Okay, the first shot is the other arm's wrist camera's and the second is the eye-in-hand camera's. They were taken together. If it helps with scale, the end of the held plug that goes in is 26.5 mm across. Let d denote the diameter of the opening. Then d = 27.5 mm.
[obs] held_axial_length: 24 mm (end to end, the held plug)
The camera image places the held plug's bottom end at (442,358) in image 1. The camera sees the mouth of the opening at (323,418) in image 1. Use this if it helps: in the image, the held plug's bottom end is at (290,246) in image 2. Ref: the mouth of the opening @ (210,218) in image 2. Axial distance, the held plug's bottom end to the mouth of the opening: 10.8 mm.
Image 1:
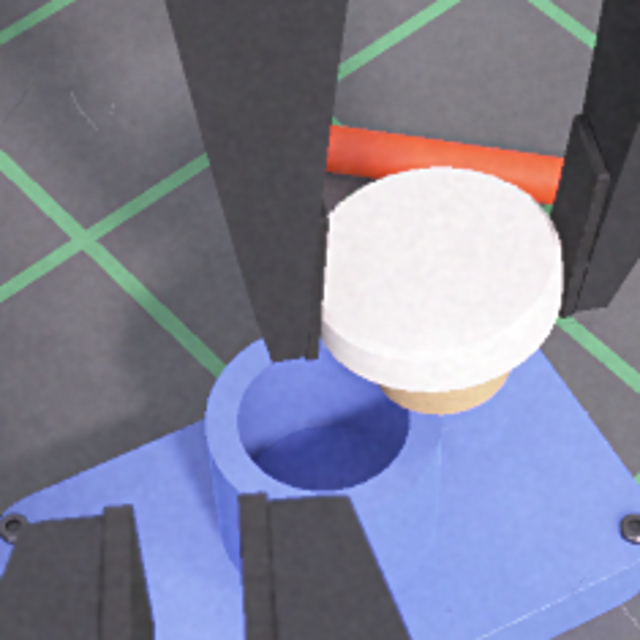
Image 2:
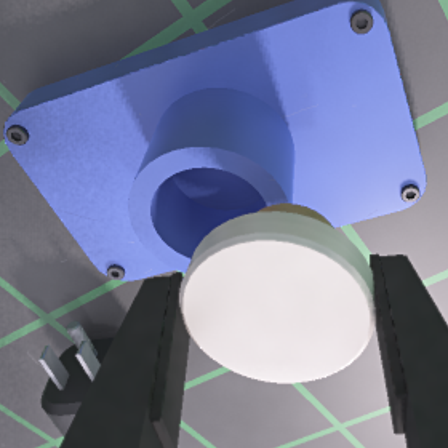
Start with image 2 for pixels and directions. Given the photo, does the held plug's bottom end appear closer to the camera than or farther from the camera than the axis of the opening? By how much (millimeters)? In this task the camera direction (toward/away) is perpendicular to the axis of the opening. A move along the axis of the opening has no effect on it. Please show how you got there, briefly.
Image 2: leading end at (290,246), opening at (210,218)
Image 1: leading end at (442,358), opening at (323,418)
Let g be the gap along the axis, d the offset away from image 2's camera, and s the offset to the right in image 2
s ≈ 18.4 mm
In image 2 it looks 2.0 mm out along the axis: 0.61 g + 0.79 d - 0.08 s = 2.0
In image 1 it looks 8.3 mm out along the axis: 0.56 g - 0.83 d - 0.05 s = 8.3
Solving: g = 10.7 mm, d = -3.9 mm
=> 3.9 mm closer
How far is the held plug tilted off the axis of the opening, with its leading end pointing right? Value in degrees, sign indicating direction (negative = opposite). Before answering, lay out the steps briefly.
Leading end at (290,246)
20 mm back along its center line: (278,305)
If it were straight, that would be at (286,311)
The difference has a component of 9.2 px left
At about 5.2 px/mm, that's 9.2 / 5.2 = 1.8 mm
Its back end leans asin(1.8 / 20) = 5° that way, so its leading end points right
=> 5
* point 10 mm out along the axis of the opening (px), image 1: (322,381)
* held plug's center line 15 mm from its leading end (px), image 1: (435,295)
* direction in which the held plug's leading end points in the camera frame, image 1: [0.11, 0.57, 0.81]
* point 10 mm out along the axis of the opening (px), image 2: (204,245)
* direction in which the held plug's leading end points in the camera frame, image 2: [0.08, -0.58, 0.81]
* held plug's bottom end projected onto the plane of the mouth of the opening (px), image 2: (291,216)
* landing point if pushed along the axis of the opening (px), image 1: (440,398)
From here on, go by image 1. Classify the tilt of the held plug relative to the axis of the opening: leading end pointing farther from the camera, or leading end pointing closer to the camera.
closer
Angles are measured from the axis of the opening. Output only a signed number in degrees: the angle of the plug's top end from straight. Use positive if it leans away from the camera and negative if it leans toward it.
3
